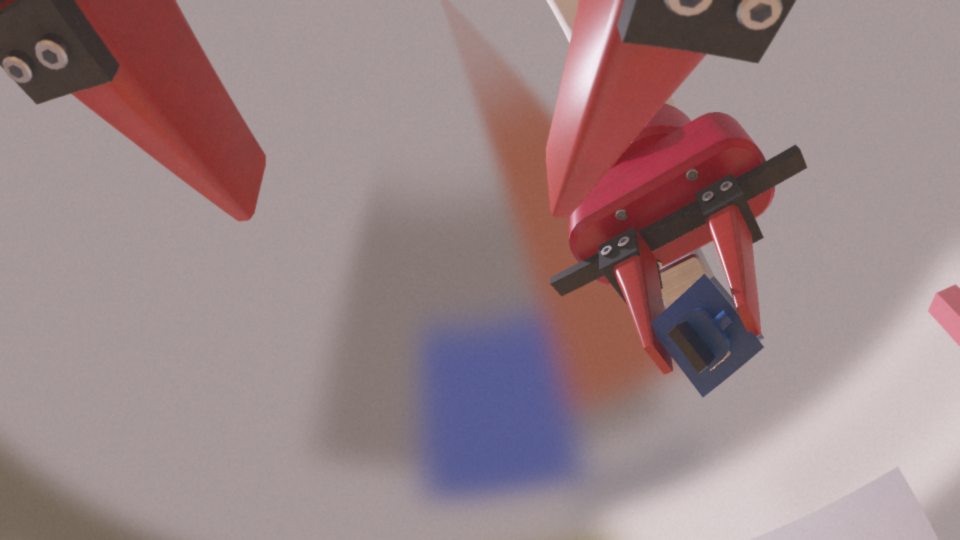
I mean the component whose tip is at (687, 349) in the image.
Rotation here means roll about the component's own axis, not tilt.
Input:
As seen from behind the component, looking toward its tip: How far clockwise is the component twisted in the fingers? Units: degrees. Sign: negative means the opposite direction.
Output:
+17
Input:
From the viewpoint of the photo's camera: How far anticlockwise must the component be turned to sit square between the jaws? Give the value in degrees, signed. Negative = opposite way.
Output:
-17
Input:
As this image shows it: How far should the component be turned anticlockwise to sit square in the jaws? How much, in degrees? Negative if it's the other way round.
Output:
-17
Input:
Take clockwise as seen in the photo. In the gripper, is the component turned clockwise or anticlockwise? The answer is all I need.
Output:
Anticlockwise
